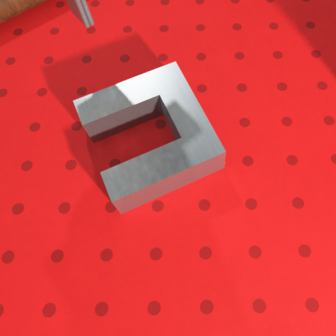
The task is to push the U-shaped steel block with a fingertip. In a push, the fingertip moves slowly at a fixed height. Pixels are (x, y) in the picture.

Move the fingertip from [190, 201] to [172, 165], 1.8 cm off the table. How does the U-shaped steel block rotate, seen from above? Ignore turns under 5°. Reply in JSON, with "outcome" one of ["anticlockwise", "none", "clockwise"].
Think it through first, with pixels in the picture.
In the picture, it goes mostly up.
The center of mass is at [156, 131].
The push's line passes through the center of mass.
Pushing up, through the center of mass, slides it with almost no turn.
Answer: {"outcome": "none"}
